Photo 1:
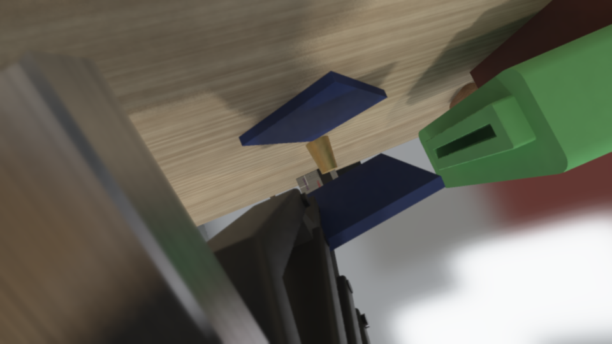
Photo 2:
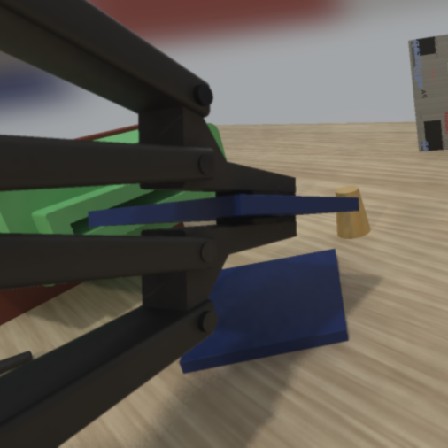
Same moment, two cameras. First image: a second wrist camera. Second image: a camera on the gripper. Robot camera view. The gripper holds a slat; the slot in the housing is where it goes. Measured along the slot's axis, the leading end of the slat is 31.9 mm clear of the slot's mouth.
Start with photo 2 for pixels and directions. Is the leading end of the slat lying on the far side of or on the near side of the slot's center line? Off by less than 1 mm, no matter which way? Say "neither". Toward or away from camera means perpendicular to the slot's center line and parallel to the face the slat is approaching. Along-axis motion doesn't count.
Near side
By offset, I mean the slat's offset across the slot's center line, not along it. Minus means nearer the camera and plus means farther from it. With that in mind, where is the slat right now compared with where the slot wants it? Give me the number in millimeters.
-10.3 mm
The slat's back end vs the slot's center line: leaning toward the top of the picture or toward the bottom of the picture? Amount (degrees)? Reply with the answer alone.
5° up
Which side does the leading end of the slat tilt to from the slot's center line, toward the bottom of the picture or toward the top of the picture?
Down
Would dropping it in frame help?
No
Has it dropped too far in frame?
Yes
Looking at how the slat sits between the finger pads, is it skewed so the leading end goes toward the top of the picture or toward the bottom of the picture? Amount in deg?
3° down
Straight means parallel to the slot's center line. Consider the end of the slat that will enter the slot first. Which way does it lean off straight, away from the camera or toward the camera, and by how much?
Away from the camera, 2°
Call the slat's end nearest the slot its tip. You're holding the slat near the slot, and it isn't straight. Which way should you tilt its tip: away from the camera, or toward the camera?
toward
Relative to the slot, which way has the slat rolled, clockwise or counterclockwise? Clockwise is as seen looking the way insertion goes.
Clockwise
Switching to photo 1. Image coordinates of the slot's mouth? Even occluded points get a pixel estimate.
(458, 144)
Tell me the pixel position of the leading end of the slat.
(407, 166)
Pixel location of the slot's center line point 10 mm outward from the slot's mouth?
(440, 152)
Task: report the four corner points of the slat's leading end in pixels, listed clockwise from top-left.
(381, 152), (441, 175), (445, 186), (384, 160)
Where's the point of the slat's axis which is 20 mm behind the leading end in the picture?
(369, 187)
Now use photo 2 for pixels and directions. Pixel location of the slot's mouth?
(140, 203)
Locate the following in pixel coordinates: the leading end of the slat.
(168, 216)
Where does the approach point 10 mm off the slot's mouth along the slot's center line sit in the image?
(155, 203)
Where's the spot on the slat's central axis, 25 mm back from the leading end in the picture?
(214, 212)
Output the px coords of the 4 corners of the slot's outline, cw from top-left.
(70, 223), (190, 176), (193, 187), (76, 238)
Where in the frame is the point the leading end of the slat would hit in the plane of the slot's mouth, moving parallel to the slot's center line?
(116, 213)
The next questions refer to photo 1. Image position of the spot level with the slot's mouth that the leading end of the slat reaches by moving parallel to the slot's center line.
(470, 139)
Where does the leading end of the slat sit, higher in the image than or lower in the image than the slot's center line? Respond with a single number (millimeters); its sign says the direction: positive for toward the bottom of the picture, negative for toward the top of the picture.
-0.1
